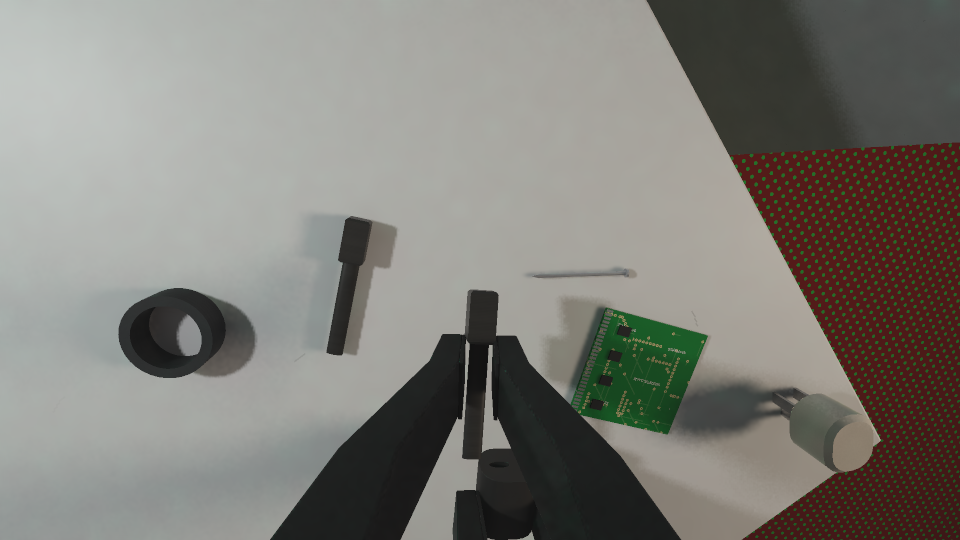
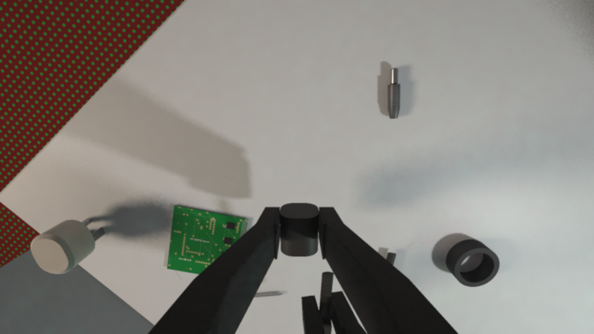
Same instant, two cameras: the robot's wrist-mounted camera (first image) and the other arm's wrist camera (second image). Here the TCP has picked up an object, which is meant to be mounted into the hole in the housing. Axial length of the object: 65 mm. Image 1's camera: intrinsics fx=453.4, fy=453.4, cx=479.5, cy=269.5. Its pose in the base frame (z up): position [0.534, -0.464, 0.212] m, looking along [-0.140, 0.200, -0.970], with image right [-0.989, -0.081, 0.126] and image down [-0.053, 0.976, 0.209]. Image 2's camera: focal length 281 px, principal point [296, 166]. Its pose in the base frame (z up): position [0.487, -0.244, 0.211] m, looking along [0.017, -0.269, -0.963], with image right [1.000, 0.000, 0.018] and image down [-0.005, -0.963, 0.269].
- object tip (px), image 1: [471, 457]
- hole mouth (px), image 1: [499, 464]
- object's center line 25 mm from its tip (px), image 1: [476, 393]
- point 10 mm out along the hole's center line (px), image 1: [501, 442]
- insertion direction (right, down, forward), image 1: [-0.08, 0.98, 0.19]
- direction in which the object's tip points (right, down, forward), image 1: [-0.07, 1.00, 0.00]
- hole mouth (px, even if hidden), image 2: [305, 246]
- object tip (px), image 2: [327, 273]
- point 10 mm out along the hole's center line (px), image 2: [305, 259]
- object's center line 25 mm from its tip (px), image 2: [325, 299]
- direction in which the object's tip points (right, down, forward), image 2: [0.02, -0.89, -0.45]
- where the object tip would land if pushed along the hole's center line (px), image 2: [328, 257]
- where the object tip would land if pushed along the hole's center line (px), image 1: [469, 484]
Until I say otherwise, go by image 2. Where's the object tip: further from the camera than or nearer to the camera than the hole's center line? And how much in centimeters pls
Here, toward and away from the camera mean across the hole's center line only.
1.12 cm nearer
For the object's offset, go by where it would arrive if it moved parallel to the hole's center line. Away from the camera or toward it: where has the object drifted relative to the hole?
Toward it
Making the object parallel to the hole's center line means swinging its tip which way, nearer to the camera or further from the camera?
further
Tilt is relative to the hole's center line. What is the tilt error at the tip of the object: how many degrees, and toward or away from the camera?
10.7° toward the camera
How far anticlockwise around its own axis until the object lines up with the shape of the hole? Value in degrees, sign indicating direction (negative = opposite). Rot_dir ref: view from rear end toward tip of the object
0.7
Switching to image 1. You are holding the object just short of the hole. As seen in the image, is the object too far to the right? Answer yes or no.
No
